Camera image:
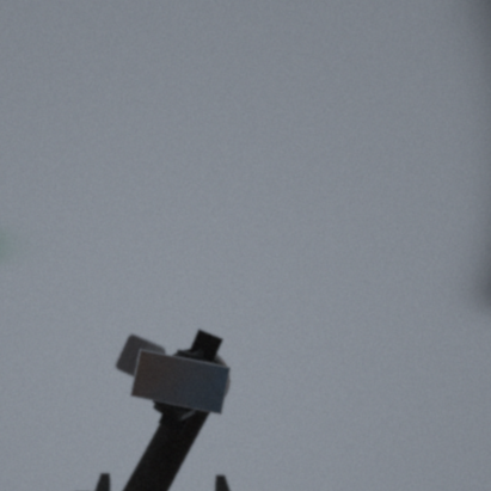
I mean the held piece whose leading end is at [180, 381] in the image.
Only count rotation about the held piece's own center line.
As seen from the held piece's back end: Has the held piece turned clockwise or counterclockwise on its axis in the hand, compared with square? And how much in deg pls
Clockwise, 12 degrees

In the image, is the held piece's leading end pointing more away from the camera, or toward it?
Toward

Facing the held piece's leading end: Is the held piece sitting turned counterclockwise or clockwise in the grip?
Counterclockwise
